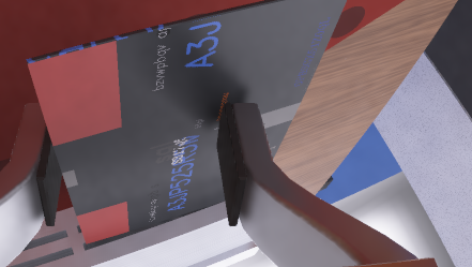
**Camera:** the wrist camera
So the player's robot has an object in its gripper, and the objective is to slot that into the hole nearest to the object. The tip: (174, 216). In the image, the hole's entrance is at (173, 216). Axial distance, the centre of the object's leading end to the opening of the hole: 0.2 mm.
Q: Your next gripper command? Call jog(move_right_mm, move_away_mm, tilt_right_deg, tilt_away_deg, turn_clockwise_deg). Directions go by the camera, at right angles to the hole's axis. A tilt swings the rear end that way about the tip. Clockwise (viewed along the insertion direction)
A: jog(-0.2, 0.0, 0, 0, -2)
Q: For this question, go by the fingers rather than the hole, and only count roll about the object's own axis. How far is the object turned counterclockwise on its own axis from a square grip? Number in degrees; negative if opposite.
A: 18
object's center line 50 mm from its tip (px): (188, 133)
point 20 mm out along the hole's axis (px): (177, 190)
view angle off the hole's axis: 20 degrees
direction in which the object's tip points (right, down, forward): [0.00, 0.53, 0.85]
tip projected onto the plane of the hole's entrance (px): (174, 216)
